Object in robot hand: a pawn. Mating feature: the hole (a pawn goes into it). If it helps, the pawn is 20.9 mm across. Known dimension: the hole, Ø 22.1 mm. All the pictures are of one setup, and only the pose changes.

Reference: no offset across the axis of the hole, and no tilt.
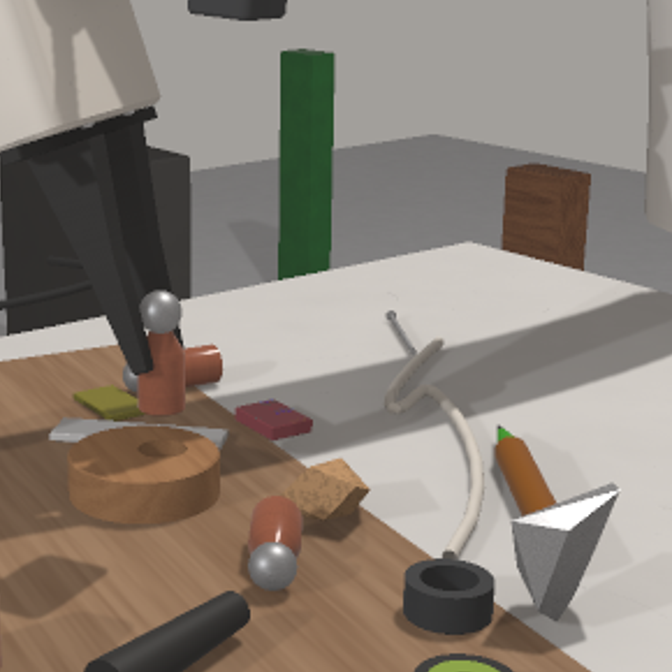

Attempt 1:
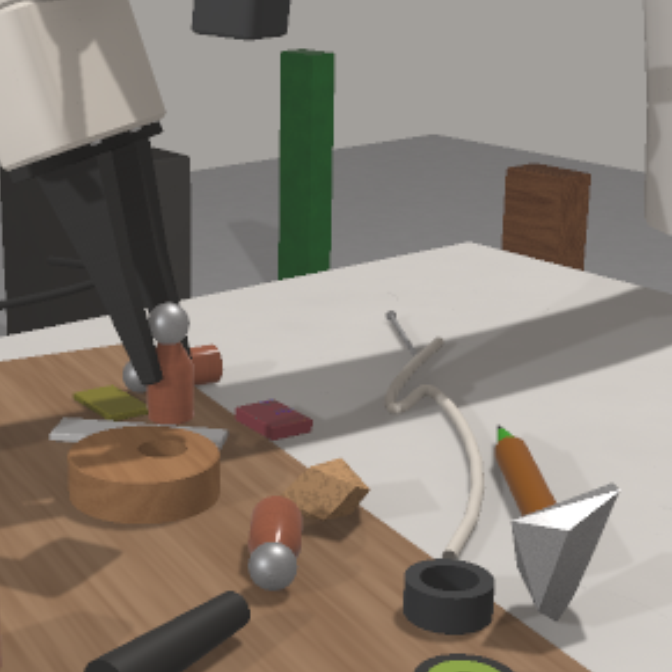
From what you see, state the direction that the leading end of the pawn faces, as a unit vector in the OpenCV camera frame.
[0.04, 0.94, 0.33]

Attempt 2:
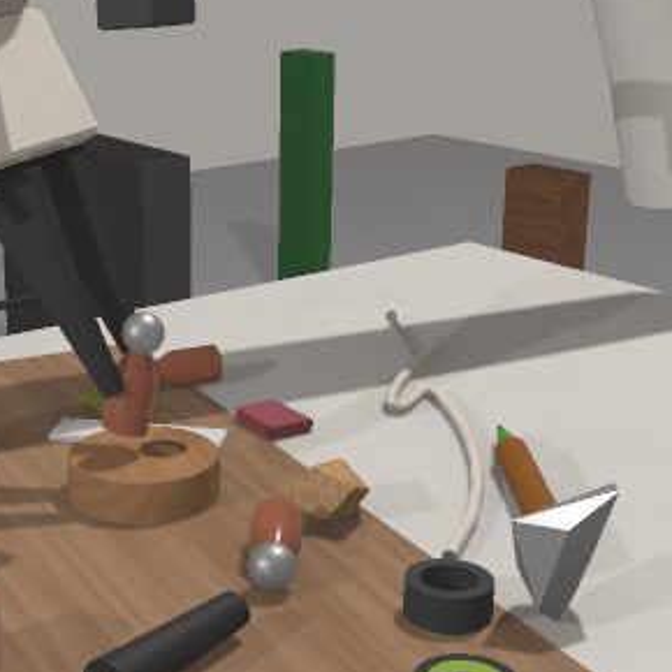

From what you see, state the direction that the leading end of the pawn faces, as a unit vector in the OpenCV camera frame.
[-0.18, 0.96, 0.20]

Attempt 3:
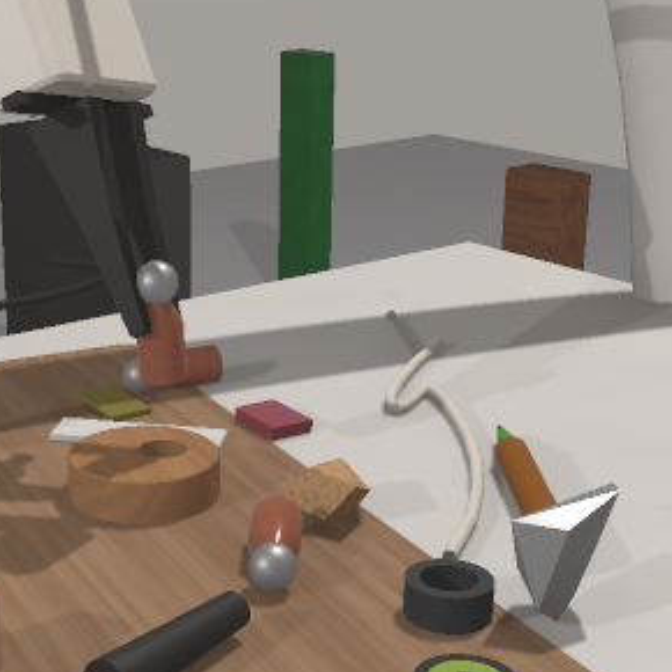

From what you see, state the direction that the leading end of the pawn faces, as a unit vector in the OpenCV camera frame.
[0.08, 0.90, 0.42]
